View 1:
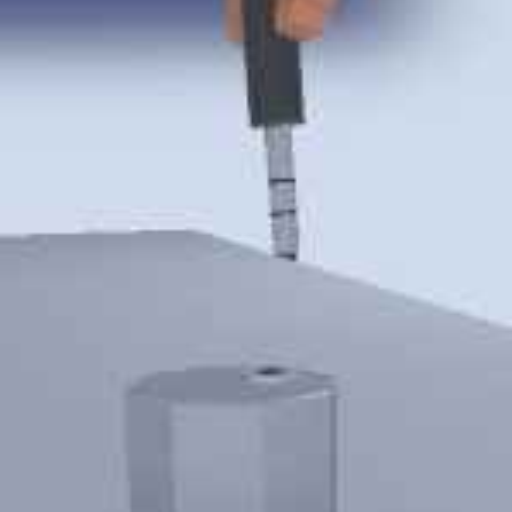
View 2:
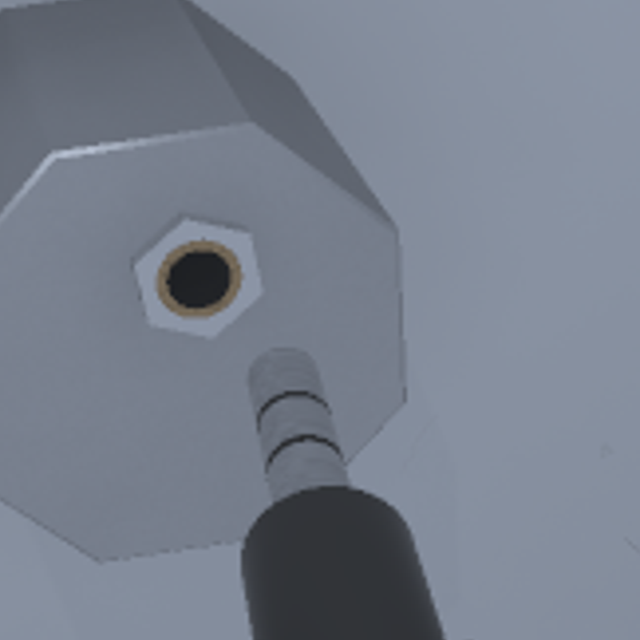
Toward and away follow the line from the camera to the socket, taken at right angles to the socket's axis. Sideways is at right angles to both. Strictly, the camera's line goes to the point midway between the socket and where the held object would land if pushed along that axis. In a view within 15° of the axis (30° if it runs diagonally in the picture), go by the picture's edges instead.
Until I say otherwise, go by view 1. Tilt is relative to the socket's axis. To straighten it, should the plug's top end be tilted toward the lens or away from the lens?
Toward the lens, 6 degrees.
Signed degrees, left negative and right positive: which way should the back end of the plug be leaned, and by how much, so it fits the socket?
+3°
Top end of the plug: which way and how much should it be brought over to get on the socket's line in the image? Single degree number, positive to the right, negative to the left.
3°
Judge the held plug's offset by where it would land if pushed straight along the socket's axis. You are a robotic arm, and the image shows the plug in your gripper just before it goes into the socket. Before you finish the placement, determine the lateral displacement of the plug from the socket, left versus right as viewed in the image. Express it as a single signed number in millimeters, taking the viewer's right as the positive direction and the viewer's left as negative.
+4 mm
